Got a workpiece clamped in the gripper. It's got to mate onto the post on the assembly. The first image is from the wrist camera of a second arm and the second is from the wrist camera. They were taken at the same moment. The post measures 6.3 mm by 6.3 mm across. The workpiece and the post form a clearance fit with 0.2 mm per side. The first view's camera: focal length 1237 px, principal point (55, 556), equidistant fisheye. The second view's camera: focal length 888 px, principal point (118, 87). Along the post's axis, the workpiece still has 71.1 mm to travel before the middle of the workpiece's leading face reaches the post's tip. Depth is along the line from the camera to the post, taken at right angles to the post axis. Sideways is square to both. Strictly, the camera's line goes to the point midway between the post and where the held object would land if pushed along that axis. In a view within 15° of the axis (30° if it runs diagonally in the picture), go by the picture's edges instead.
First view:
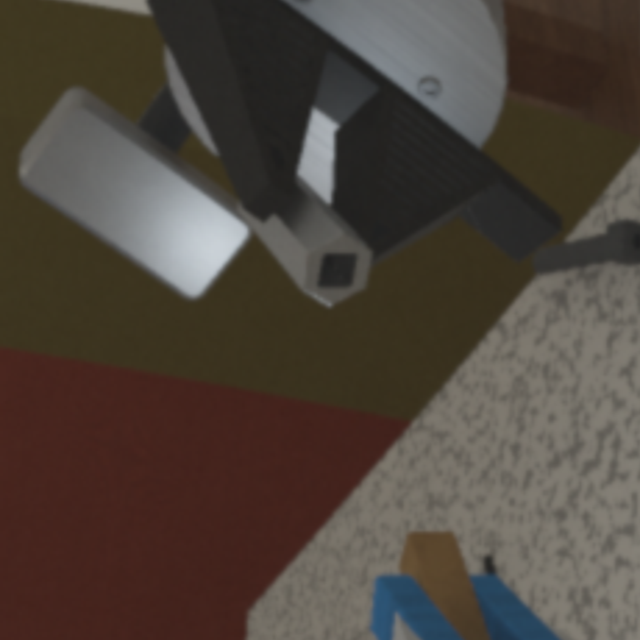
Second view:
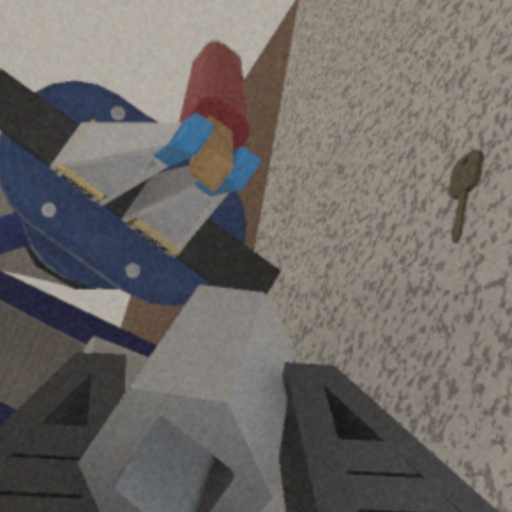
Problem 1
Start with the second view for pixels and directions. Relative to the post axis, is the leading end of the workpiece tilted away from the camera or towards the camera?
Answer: Away

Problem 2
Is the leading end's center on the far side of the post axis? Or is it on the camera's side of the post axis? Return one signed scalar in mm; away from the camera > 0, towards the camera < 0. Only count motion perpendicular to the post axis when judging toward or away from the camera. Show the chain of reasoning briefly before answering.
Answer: The second view: leading end at (228, 344), post at (210, 171)
The first view: leading end at (337, 270), post at (424, 545)
Let g be the gap along the axis, d the offset away from the second view's camera, and s the offset to the right in the second view
s ≈ 2.9 mm
In the second view it looks 18.6 mm out along the axis: 0.27 g + 0.96 d - 0.03 s = 18.6
In the first view it looks 49.1 mm out along the axis: 0.72 g + 0.35 d - 0.6 s = 49.1
Solving: g = 70.8 mm, d = -0.5 mm
Final answer: -0.5

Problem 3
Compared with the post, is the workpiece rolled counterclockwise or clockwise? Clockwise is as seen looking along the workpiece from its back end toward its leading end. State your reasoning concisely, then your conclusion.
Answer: Across its leading end, its midline runs from (181, 310) to (275, 379)
Matched to the post, that would run from (183, 307) to (273, 382)
So it's rolled about 3° counterclockwise
Final answer: Counterclockwise

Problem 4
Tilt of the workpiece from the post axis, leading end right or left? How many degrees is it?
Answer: 7° right

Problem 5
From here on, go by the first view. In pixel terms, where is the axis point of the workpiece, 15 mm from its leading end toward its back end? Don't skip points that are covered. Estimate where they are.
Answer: (305, 233)

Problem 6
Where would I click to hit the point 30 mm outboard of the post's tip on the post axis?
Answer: (377, 403)

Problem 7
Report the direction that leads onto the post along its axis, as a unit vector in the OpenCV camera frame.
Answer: [0.01, 0.69, -0.73]

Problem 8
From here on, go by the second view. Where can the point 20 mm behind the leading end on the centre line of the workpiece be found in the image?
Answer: (201, 410)

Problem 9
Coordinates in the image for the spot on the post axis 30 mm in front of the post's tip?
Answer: (208, 223)

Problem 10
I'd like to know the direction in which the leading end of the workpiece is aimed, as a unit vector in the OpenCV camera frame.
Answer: [0.24, -0.01, 0.97]

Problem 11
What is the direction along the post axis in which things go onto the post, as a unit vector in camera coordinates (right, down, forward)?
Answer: [0.12, -0.18, 0.98]

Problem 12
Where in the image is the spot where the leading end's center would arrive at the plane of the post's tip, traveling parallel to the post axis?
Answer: (226, 170)

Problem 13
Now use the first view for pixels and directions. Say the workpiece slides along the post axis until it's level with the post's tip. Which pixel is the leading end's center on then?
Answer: (438, 556)

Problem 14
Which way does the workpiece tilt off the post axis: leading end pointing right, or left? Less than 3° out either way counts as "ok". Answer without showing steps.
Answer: Right

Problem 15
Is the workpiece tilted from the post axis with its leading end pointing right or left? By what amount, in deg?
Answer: 12° right
